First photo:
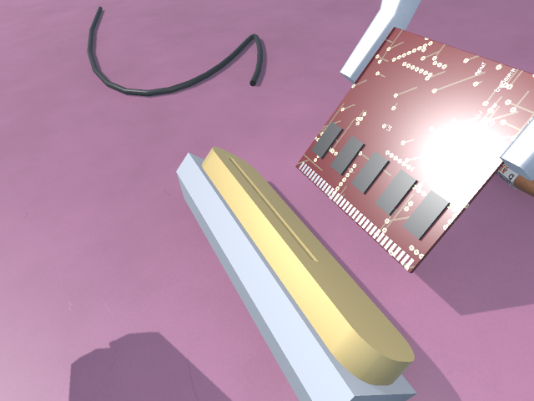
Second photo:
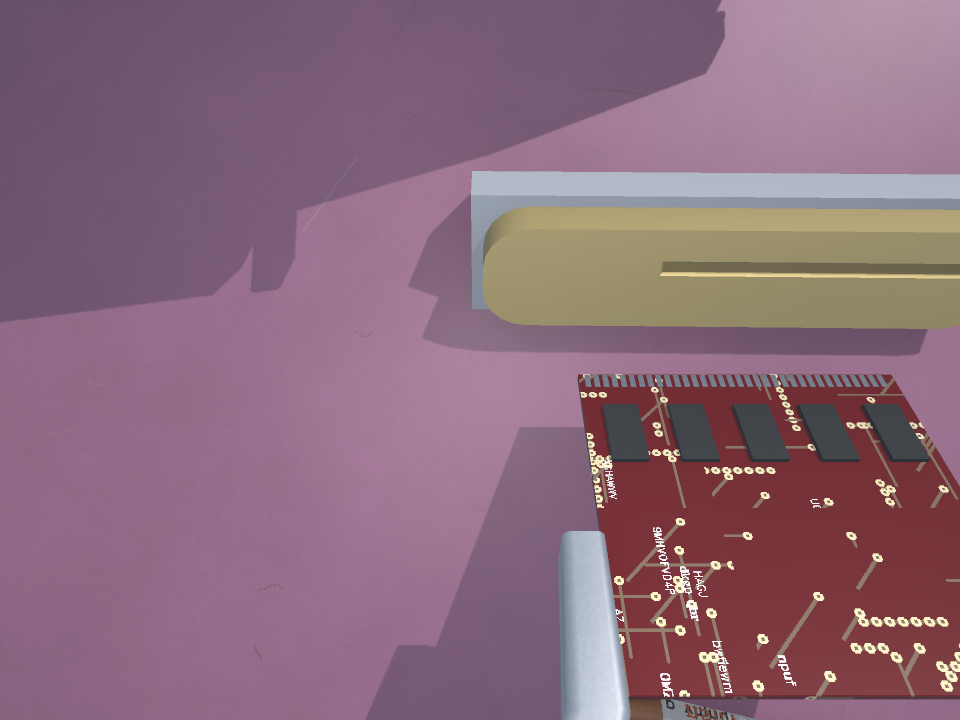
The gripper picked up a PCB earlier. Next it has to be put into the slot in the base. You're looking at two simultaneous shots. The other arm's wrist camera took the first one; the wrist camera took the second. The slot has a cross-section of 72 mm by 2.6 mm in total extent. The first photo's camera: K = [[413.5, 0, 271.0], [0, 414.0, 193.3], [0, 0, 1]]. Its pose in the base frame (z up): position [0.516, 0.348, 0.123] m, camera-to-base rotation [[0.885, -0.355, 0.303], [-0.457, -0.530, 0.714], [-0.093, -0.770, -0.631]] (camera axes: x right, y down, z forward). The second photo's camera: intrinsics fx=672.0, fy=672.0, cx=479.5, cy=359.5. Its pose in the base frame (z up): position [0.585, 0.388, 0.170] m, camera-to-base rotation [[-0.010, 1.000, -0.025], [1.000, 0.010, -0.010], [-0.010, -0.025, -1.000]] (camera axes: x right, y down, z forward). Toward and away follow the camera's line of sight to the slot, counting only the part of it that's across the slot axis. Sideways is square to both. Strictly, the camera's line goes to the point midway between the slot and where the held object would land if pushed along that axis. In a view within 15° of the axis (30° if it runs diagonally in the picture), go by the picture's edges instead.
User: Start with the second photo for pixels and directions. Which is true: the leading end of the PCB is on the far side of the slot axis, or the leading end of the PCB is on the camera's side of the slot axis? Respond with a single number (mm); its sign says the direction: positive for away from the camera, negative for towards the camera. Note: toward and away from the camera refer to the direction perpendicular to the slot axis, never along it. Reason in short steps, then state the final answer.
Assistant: The second photo: leading end at [733, 376], slot at [826, 270]
The first photo: leading end at [344, 211], slot at [264, 199]
Let g be the gap along the axis, d the offset away from the second photo's camera, and s the offset to the right in the second photo
s ≈ -26.7 mm
In the second photo it looks 11.8 mm out along the axis: 0.69 g + 0.72 d + 0.08 s = 11.8
In the first photo it looks 13.7 mm out along the axis: 0.97 g + 0.24 d + 0.06 s = 13.7
Solving: g = 14.4 mm, d = 5.6 mm
=> 5.6
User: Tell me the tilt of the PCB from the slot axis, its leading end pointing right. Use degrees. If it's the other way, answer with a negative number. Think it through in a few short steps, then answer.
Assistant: Leading end at [733, 376]
50 mm back along its center line: [810, 581]
If it were straight, that would be at [807, 581]
The difference has a component of 2.9 px right
At about 6.07 px/mm, that's 2.9 / 6.07 = 0.5 mm
Its back end leans asin(0.5 / 50) = 1° that way, so its leading end points left
=> -1
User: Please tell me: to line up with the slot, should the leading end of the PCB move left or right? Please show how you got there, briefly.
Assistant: Leading end at [733, 376], slot at [826, 270]
Gap along the axis ≈ 14.4 mm
Pushed straight in, it lands at [718, 334]
Its miss has a component of 124.6 px left
Scale that way ≈ 4.67 px/mm
Offset = 124.6 / 4.67 = 26.7 mm
=> right
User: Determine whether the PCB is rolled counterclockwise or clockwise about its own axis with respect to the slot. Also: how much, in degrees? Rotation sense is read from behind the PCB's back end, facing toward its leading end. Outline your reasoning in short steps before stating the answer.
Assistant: Across its leading end, its midline runs from [583, 376] to [883, 376]
Matched to the slot, that would run from [583, 376] to [883, 376]
So it's rolled about 0°
=> 0 degrees
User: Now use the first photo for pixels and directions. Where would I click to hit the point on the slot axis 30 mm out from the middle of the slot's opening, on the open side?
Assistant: [309, 135]
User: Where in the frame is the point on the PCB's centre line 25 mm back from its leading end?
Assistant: [385, 157]
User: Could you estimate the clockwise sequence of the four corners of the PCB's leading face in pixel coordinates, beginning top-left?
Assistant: [296, 168], [299, 169], [408, 270], [406, 270]
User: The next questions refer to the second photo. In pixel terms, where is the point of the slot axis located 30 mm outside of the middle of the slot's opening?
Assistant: [882, 364]
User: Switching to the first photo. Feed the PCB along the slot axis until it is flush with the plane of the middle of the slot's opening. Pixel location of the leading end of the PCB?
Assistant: [321, 240]
